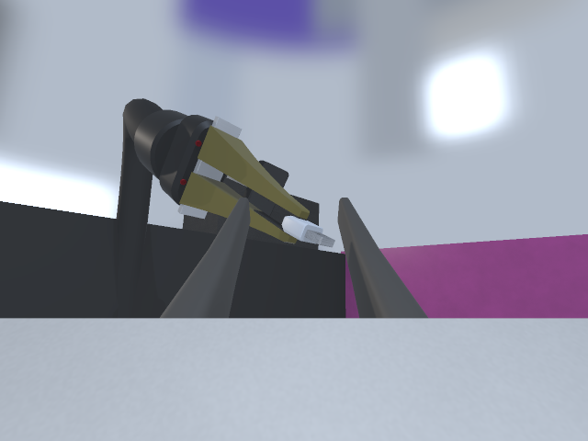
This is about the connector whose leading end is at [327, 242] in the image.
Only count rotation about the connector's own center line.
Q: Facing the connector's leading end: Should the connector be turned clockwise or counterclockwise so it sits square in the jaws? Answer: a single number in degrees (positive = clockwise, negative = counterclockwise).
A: 1
